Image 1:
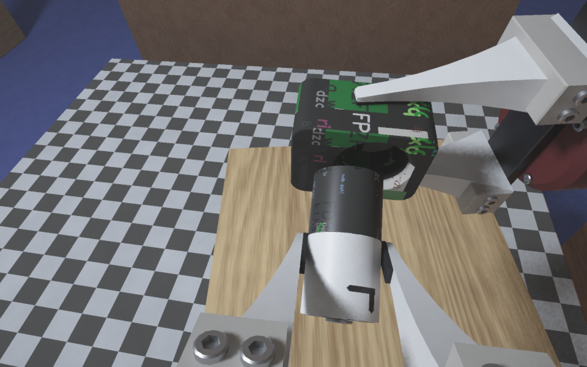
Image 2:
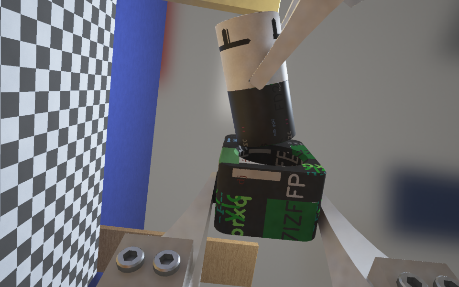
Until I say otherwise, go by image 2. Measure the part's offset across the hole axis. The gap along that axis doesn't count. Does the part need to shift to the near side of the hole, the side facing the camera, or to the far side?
near
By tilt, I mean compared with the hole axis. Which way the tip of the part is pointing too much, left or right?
It points too much to the right.
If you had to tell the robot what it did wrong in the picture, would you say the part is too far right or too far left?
I'd say it's too far left.
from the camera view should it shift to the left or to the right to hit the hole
to the right
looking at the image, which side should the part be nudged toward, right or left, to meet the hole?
right
